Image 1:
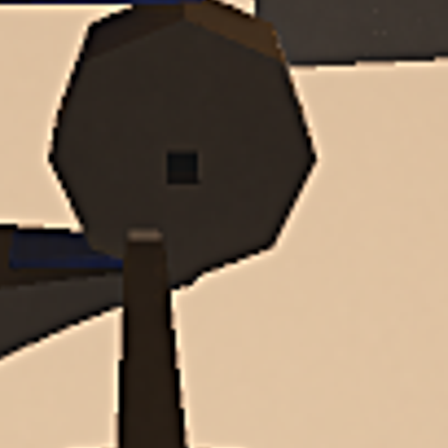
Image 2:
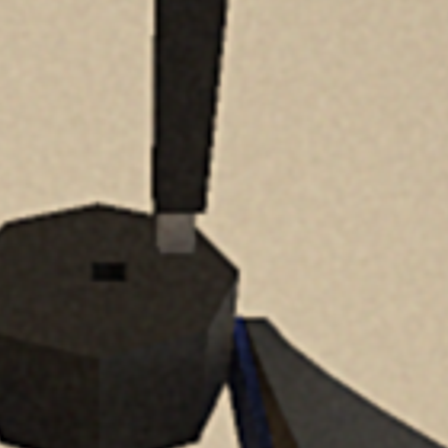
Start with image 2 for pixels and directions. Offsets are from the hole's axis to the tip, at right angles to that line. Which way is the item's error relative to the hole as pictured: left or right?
Right

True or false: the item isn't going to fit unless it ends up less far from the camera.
False

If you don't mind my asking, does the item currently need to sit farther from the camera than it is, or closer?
farther

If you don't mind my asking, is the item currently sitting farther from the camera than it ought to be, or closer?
closer
